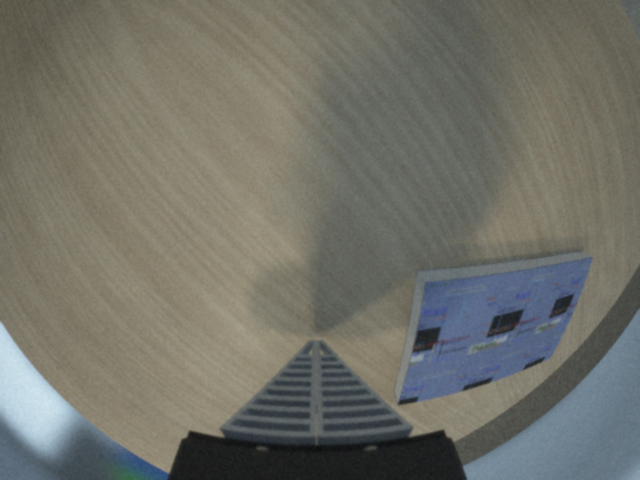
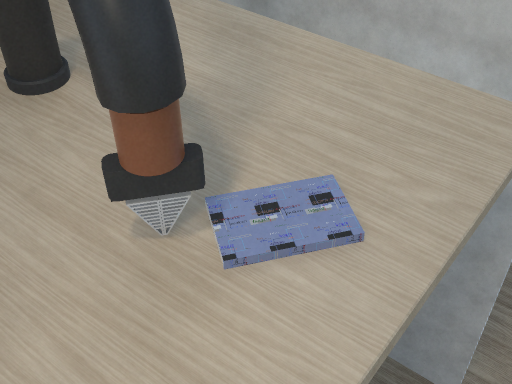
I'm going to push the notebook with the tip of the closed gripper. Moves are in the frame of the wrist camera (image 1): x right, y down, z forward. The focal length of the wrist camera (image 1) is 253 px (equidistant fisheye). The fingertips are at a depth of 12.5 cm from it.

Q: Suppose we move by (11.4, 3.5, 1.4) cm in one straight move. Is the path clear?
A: No.
